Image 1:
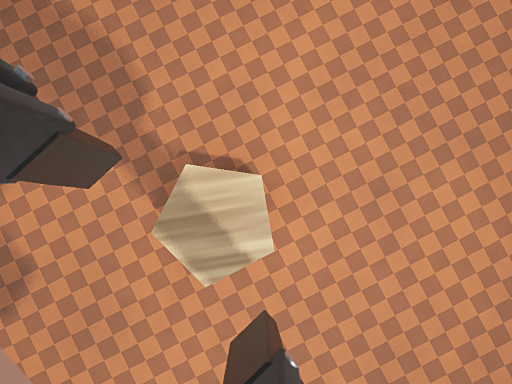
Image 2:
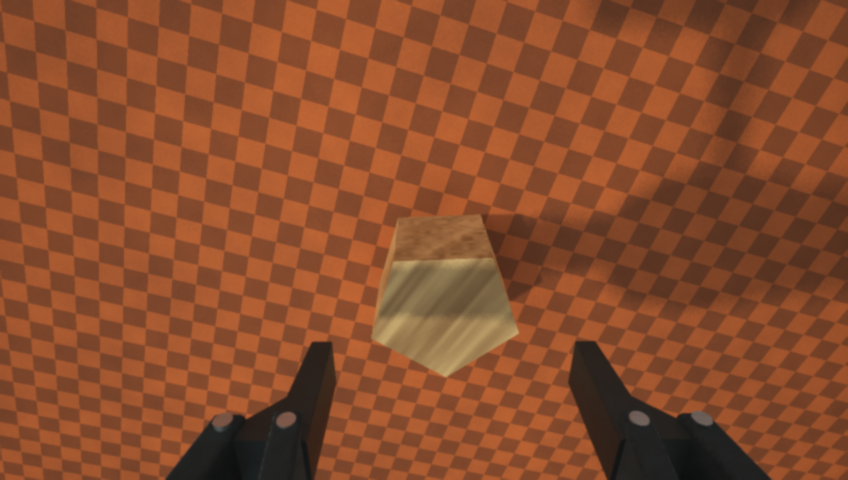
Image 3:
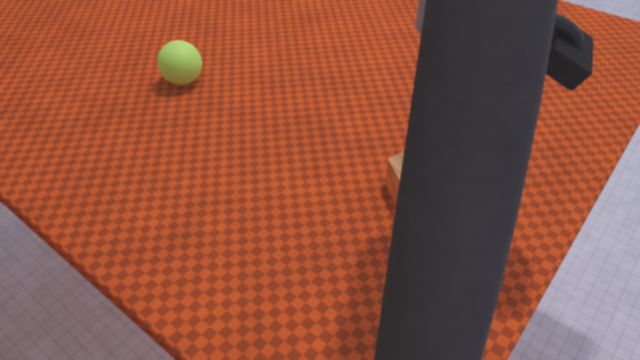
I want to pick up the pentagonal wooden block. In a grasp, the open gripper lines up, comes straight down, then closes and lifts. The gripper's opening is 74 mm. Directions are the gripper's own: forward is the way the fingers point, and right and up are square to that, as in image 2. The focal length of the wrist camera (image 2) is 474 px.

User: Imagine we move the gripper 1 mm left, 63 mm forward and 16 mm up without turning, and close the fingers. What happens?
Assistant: It's held firmly, and lifts cleanly.
